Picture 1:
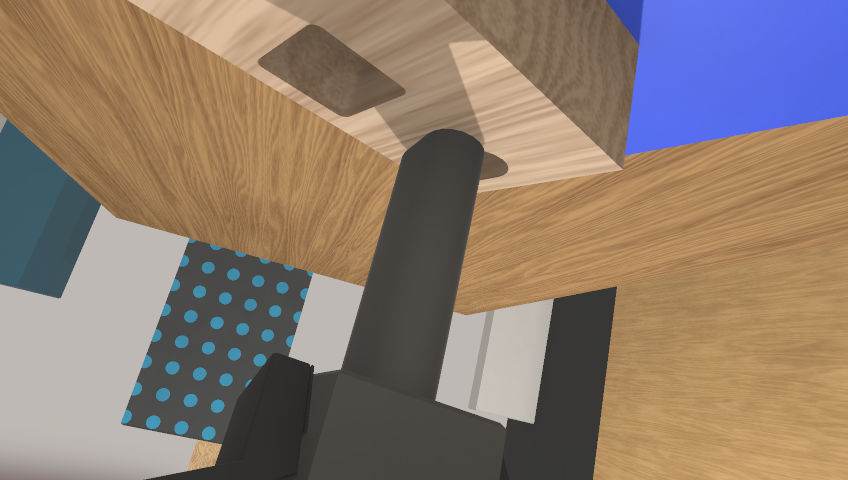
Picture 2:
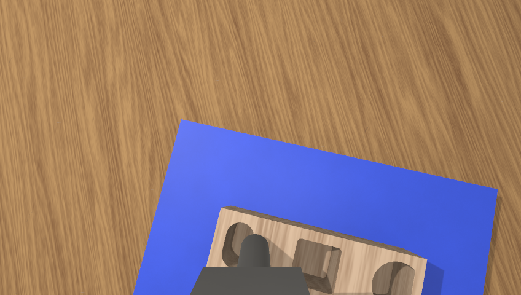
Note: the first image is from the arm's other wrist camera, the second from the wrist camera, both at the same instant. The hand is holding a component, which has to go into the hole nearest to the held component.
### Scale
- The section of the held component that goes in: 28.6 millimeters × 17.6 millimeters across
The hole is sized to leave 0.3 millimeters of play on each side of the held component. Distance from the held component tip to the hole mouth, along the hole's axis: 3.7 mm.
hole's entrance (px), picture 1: (464, 167)
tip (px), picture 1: (441, 157)
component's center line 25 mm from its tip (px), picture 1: (422, 234)
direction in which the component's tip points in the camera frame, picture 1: [0.21, -0.87, 0.44]
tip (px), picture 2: (254, 256)
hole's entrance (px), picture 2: (237, 245)
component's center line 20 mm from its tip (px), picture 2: (254, 269)
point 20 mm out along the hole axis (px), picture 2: (232, 250)
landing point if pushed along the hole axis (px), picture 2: (255, 255)
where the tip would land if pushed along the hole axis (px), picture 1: (444, 146)
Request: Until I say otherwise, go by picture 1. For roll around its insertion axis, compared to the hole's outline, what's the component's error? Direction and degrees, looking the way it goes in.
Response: Counterclockwise 13°
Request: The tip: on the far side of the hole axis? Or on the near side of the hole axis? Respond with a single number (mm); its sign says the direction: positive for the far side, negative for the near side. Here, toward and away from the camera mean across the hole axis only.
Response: -10.8
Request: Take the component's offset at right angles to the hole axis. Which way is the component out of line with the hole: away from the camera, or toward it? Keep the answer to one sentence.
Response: It is out of line toward the camera.
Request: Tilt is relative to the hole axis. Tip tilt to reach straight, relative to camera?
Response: 10° toward the camera.
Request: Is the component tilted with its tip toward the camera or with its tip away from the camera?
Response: It's tilted 10° with its tip away from the camera.
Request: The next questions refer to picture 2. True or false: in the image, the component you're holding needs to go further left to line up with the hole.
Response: True
